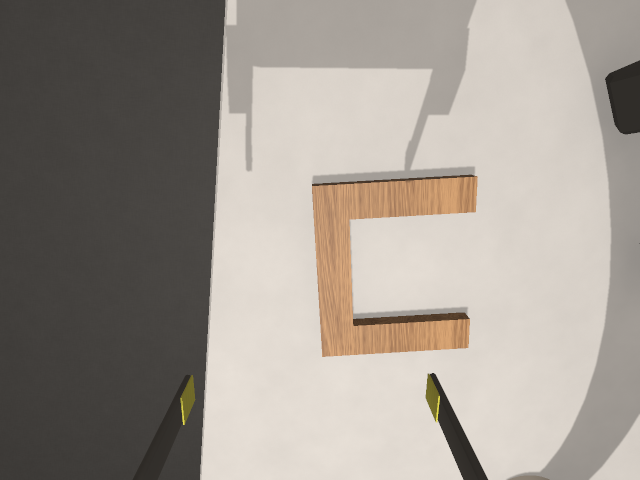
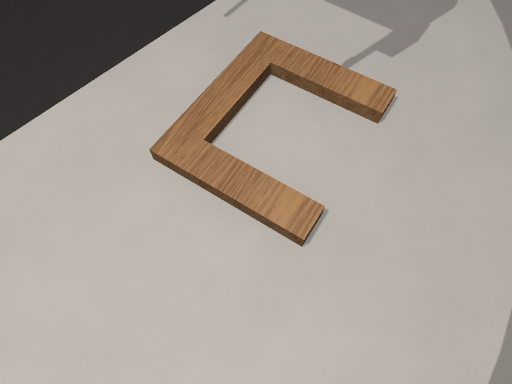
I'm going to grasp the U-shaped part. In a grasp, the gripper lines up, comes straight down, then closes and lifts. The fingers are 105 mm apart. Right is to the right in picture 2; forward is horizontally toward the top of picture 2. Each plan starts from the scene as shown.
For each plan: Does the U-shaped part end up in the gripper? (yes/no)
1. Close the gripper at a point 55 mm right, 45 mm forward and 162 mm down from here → no
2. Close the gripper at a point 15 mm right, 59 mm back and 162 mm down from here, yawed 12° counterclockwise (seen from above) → yes
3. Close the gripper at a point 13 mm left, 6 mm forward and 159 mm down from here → yes
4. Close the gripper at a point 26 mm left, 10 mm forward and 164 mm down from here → no
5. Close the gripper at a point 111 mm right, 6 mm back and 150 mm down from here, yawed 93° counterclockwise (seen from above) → no
